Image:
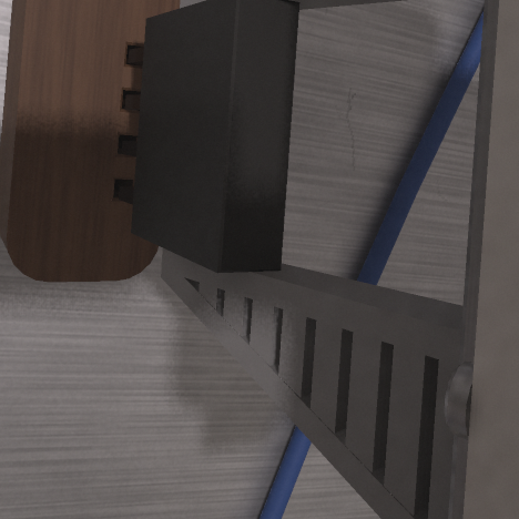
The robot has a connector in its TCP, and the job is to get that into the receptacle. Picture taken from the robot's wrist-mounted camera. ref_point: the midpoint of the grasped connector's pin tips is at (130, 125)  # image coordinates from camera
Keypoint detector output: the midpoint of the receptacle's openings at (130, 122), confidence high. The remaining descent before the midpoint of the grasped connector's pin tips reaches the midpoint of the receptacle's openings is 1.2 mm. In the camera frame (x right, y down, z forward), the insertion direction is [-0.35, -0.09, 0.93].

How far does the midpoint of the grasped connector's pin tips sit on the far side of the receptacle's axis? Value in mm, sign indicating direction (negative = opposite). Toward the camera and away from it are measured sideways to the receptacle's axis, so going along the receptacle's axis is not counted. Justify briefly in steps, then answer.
Tip at (130, 125), receptacle at (130, 122)
Gap along the axis ≈ 1.2 mm
Pushed straight in, it lands at (128, 124)
Its miss has a component of 1.7 px nearer to the camera
Scale that way ≈ 5.34 px/mm
Offset = 1.7 / 5.34 = 0.3 mm
Final answer: -0.3
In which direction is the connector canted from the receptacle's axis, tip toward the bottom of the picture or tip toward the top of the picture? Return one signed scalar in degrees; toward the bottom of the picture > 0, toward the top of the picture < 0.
+5
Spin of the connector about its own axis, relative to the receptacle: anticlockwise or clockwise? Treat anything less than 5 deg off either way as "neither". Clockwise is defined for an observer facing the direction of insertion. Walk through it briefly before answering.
Across its tip, its midline runs from (124, 199) to (135, 50)
Matched to the receptacle, that would run from (124, 199) to (135, 50)
So it's rolled about 0°
Final answer: neither
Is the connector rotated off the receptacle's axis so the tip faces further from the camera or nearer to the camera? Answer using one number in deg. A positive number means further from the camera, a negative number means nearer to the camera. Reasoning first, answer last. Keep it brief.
If it were straight, the connector would be seen about 18° from end-on
It's seen about 22° from end-on
Its back end leans 22 - 18 = 4° further from the camera, so its tip points nearer to the camera
Final answer: -4
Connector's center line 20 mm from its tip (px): (181, 128)
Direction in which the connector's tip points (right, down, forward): [-0.43, -0.03, 0.90]
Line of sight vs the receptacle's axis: 18 deg
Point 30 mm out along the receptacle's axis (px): (197, 142)
